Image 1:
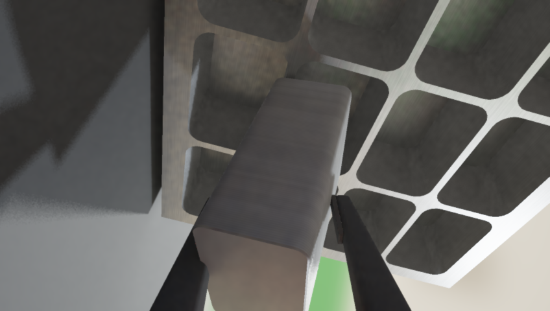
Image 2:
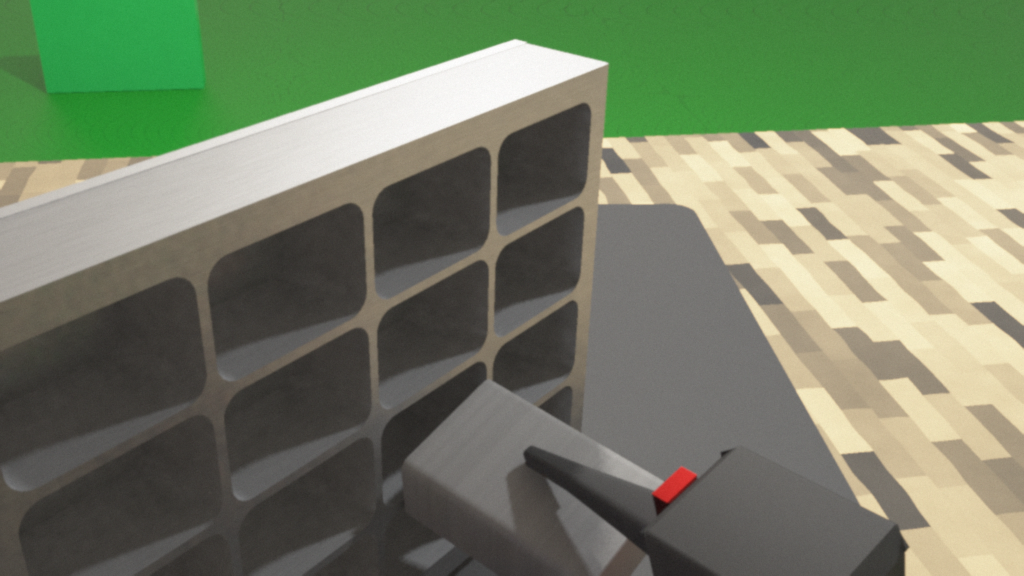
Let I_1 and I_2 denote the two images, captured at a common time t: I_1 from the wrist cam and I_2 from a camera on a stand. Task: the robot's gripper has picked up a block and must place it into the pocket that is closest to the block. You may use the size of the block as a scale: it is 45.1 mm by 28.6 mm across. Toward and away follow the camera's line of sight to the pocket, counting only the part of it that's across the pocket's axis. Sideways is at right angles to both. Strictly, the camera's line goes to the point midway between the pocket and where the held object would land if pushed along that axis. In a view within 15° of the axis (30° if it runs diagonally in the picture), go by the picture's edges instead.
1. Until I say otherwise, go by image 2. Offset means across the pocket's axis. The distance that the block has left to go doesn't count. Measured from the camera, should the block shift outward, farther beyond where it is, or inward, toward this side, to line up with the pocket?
Inward
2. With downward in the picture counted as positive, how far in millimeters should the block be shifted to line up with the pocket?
-2 mm
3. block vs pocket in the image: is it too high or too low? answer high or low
low
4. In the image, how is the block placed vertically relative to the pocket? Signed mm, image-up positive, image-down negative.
-2 mm
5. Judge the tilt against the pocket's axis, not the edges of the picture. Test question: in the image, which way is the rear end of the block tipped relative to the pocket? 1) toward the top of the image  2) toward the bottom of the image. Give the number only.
2
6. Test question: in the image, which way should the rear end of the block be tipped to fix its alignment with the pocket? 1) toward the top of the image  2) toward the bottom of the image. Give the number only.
1
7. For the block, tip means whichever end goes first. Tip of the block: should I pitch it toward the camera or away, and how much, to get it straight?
Away, 7.2°
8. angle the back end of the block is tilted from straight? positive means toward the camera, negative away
-7.2°
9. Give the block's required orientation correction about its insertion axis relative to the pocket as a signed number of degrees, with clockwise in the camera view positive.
13.5°
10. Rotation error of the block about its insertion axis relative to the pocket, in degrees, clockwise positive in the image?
-13.5
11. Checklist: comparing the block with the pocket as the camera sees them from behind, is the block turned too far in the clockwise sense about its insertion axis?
No
